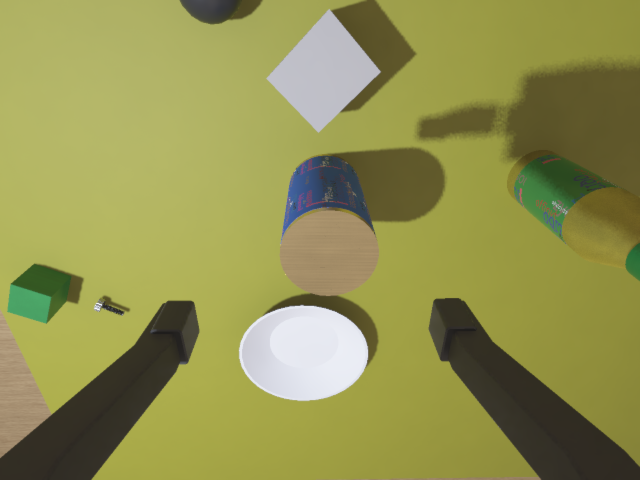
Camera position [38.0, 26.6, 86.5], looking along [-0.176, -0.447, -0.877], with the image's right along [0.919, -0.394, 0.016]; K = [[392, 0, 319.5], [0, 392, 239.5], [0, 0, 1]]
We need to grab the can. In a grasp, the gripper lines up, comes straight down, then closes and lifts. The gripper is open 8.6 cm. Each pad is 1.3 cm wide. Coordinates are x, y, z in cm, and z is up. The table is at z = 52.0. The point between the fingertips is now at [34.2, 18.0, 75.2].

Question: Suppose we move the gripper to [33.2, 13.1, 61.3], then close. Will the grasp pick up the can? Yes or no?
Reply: Yes

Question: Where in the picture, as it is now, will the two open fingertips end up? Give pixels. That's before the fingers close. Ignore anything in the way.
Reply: [268, 245] and [385, 245]

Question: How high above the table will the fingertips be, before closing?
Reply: 9.3 cm

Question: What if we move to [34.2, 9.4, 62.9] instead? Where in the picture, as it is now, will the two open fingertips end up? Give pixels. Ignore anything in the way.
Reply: [302, 291] and [417, 290]

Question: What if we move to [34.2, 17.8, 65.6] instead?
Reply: [241, 212] and [388, 211]

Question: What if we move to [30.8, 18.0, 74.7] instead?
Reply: [124, 336] and [342, 333]

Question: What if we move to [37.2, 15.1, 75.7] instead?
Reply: [303, 354] and [529, 352]
